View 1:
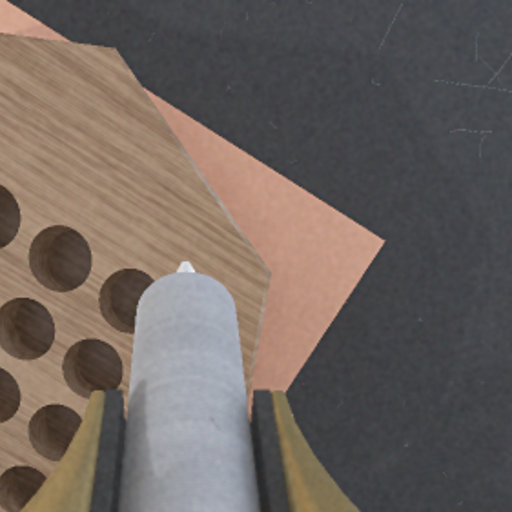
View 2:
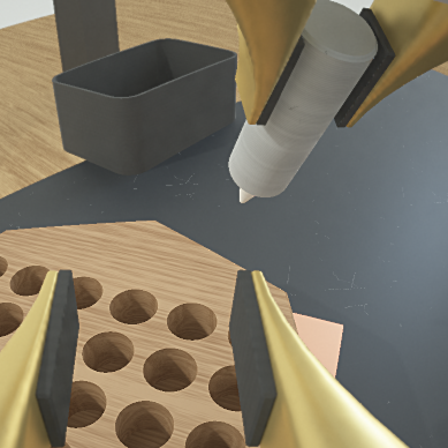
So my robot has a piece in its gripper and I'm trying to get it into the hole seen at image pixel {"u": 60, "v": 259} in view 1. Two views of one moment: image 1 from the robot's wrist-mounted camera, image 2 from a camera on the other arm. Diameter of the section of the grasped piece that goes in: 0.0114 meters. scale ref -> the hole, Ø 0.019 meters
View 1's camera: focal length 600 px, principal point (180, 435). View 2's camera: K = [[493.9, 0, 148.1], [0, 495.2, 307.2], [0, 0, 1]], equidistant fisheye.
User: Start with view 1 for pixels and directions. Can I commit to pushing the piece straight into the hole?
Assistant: No. Tilt the piece's back end 4° left and 29° toward the top of the picture, pivoting on its leading end. Shift the piece 3.98 cm left. Then push it straight in.
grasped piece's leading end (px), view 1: (185, 265)
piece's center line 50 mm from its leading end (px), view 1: (187, 421)
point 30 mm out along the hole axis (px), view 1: (27, 256)
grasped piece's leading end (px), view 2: (242, 200)
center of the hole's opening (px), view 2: (133, 306)
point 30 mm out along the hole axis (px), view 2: (127, 246)
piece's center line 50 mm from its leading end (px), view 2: (292, 109)
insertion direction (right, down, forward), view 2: [0.05, 0.69, 0.72]
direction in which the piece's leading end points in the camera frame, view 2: [-0.09, 0.27, 0.96]
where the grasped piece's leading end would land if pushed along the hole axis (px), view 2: (234, 295)
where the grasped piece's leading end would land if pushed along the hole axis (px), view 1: (195, 267)
